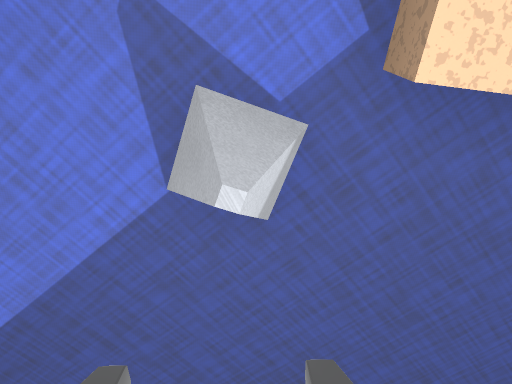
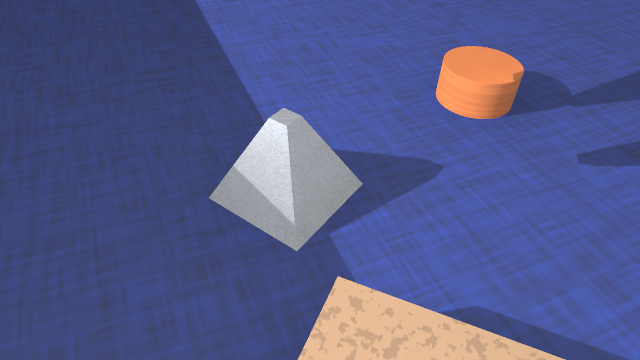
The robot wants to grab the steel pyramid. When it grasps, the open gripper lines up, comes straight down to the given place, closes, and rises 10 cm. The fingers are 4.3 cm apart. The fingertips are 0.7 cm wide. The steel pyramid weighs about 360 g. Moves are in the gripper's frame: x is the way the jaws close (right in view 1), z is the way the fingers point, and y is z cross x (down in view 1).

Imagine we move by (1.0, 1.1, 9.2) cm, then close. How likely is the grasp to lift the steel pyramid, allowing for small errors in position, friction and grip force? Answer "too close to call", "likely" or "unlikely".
unlikely

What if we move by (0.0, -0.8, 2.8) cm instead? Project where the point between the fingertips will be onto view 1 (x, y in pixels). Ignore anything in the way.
(222, 270)

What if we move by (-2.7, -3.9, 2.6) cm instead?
(109, 183)

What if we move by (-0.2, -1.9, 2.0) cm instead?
(211, 257)

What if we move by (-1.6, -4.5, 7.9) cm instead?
(182, 111)
